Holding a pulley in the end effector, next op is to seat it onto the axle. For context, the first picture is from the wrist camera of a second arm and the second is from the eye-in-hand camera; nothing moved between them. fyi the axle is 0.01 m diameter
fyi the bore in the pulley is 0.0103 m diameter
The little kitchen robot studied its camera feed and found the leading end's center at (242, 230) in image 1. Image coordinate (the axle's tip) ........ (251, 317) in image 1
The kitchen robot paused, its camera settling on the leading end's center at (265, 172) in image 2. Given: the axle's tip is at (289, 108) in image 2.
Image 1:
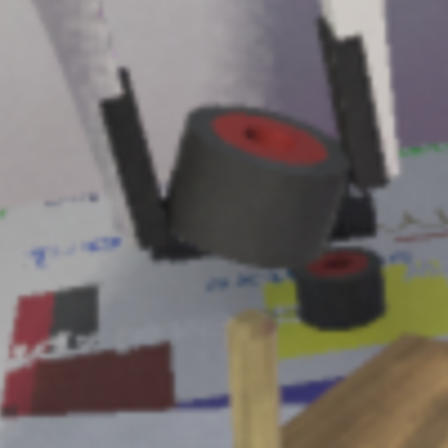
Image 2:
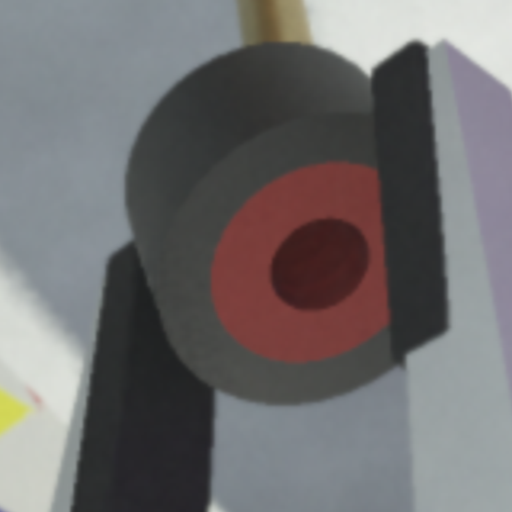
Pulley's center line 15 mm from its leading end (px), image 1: (263, 160)
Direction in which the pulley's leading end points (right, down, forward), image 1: [-0.31, 0.80, 0.51]
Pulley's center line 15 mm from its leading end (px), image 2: (306, 241)
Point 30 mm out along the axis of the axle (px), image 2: (321, 289)
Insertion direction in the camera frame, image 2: [-0.11, -0.55, 0.83]
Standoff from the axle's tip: 16 mm
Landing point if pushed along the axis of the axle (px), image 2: (253, 86)
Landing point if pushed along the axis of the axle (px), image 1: (245, 302)
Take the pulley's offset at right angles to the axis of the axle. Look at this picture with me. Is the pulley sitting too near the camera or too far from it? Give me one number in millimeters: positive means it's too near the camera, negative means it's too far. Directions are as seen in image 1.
-6 mm
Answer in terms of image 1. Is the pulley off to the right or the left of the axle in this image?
The left
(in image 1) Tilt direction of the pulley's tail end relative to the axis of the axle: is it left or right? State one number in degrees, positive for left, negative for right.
-17.0
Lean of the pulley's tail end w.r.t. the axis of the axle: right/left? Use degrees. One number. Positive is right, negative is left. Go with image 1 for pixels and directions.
17.0
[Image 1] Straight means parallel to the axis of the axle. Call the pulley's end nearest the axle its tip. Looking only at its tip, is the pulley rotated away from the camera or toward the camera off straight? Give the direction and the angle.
Toward the camera, 3.5°
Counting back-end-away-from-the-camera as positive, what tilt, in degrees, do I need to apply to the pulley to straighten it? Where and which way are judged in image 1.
-3.5 degrees
